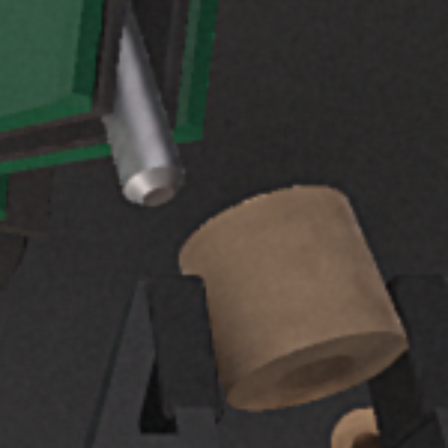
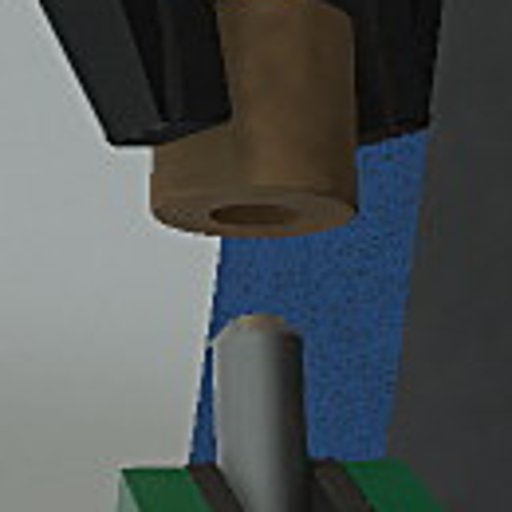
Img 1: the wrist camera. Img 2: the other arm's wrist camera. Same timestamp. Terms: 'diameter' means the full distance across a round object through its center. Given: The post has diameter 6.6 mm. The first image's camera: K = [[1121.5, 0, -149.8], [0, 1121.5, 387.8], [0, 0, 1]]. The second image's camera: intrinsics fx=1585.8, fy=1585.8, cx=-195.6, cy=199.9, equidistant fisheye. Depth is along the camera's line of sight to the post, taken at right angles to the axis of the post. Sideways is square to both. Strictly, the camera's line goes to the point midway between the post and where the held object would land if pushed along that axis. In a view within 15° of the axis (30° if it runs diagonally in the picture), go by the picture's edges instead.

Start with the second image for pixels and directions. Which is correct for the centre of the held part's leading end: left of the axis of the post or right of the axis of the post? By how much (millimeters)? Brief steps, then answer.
Leading end at x=254, y=215, post at x=255, y=318
Gap along the axis ≈ 9.6 mm
Pushed straight on, it lands at x=261, y=336
Its miss has a component of 5.1 px right
Scale that way ≈ 13.27 px/mm
Offset = 5.1 / 13.27 = 0.4 mm
So: right, 0.4 mm
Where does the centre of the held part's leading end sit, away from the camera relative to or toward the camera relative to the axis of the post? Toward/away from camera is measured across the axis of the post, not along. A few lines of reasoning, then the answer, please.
The second image: leading end at x=254, y=215, post at x=255, y=318
The first image: leading end at x=261, y=232, post at x=158, y=196
Let g be the gap along the axis, d the offset away from the second image's camera, and s the offset to the right in the second image
s ≈ 0.4 mm
In the second image it looks 8.0 mm out along the axis: 0.99 g - 0.17 d = 8.0
In the first image it looks 8.3 mm across the axis (right is positive): 0.92 d + 0.4 s = 8.3
Solving: g = 9.6 mm, d = 8.8 mm
So: away
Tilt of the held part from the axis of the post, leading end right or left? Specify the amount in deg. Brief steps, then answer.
Leading end at x=254, y=215
10 mm back along its center line: x=253, y=94
If it were straight, that would be at x=244, y=94
The difference has a component of 8.5 px right
At about 12.33 px/mm, that's 8.5 / 12.33 = 0.7 mm
Its back end leans asin(0.7 / 10) = 4° that way, so its leading end points left
So: left, 4 degrees
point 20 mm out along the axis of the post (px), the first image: x=207, y=361
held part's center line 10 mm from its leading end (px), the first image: x=295, y=321
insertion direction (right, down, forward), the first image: [-0.13, -0.89, 0.43]
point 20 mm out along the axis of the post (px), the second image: x=236, y=54
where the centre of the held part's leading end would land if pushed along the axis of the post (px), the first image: x=234, y=154
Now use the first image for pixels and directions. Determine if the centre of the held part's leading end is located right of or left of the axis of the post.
right
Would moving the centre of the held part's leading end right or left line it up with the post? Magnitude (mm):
left, 8.4 mm
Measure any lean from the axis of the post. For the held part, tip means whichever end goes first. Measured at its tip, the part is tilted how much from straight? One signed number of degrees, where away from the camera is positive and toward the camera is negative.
-3°
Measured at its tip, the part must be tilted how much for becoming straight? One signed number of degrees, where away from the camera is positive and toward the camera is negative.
+3°
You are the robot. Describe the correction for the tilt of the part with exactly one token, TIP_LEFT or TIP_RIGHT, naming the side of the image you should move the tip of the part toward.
TIP_RIGHT
